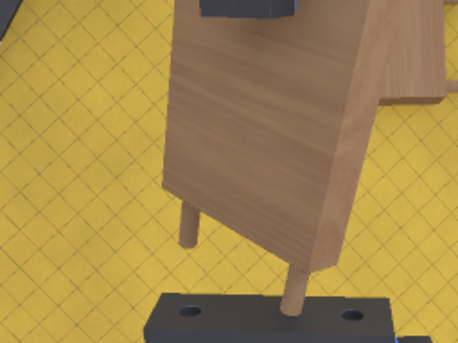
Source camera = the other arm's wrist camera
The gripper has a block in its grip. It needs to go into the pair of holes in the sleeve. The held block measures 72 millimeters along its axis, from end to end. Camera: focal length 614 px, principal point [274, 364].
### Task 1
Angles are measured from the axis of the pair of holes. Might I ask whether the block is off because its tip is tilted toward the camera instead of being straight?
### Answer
No
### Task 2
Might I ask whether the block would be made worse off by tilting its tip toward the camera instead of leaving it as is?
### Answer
No
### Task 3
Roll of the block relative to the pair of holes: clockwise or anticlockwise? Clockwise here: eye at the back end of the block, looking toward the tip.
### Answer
clockwise
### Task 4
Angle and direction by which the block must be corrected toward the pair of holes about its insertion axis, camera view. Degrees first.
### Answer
40° counterclockwise
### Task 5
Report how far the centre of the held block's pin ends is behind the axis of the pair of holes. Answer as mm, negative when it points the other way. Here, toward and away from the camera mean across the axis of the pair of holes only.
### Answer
12
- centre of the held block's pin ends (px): [235, 277]
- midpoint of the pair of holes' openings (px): [270, 312]
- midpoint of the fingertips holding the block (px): [282, 11]
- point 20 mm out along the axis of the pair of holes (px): [268, 222]
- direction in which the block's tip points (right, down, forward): [-0.17, 0.81, 0.57]
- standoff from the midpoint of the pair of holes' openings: 3 mm
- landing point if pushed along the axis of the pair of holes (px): [236, 289]
